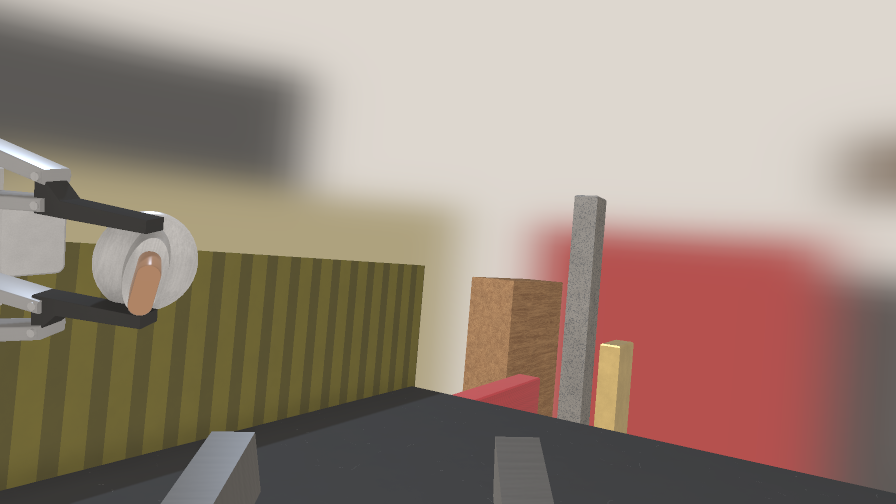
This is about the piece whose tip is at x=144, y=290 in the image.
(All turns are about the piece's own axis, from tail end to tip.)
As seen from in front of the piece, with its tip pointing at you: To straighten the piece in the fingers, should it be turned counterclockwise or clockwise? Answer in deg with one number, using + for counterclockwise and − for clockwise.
11
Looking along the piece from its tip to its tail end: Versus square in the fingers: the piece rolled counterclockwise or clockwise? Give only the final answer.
Clockwise
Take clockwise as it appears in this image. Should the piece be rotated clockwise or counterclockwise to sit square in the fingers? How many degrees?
Counterclockwise, 11°
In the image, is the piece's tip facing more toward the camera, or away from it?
Toward
